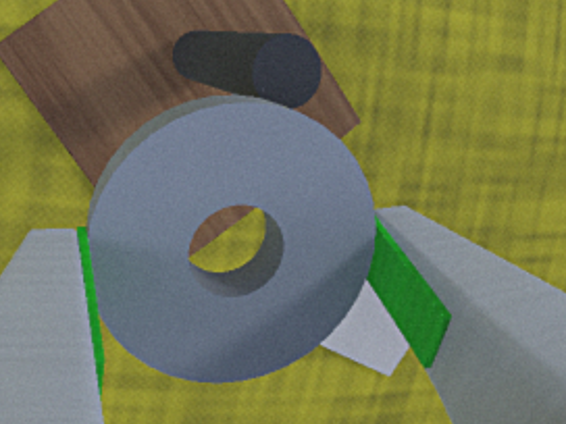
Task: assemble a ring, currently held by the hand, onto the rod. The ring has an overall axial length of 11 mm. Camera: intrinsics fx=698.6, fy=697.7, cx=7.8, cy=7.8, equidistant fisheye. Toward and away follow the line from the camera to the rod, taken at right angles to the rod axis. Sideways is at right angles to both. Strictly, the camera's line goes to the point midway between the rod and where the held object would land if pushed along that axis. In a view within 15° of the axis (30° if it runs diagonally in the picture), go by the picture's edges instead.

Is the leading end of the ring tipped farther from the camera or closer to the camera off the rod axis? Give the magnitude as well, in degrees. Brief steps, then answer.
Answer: Leading end at (222, 230)
10 mm back along its center line: (235, 249)
If it were straight, that would be at (241, 249)
The difference has a component of 4.7 px closer to the camera
At about 6.08 px/mm, that's 4.7 / 6.08 = 0.8 mm
Its rear end leans asin(0.8 / 10) = 5° that way, so its leading end points farther from the camera
=> farther, 5 degrees
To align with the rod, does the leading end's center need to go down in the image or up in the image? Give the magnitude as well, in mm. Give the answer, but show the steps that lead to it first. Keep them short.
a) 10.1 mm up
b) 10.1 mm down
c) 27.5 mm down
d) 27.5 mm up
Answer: Leading end at (222, 230), rod at (287, 71)
Gap along the axis ≈ 4.1 mm
Pushed straight on, it lands at (215, 223)
Its miss has a component of 168.3 px down in the image
Scale that way ≈ 6.13 px/mm
Offset = 168.3 / 6.13 = 27.5 mm
=> d
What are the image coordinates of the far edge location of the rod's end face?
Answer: (317, 89)
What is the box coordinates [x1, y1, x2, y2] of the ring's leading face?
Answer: [86, 94, 349, 352]
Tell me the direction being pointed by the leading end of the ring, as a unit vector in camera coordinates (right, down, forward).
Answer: [0.11, 0.02, 0.99]
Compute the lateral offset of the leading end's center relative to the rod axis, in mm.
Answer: 27.5 mm
